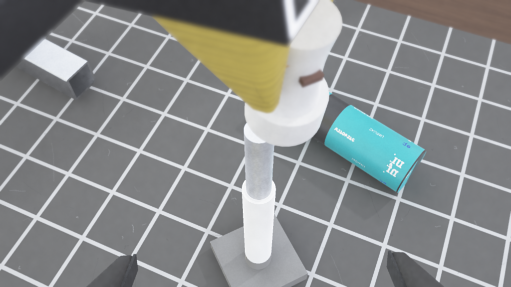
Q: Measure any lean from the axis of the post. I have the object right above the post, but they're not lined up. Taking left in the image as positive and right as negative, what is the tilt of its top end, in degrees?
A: -4°

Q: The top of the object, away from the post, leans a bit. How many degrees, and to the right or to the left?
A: 4° to the right

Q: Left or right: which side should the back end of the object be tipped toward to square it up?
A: Left

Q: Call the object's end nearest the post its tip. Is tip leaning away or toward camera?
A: away

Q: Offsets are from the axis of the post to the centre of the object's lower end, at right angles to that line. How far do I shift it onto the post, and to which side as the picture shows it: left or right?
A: 7 mm to the left

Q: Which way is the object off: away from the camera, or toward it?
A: toward

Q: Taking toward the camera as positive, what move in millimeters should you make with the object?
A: -10 mm
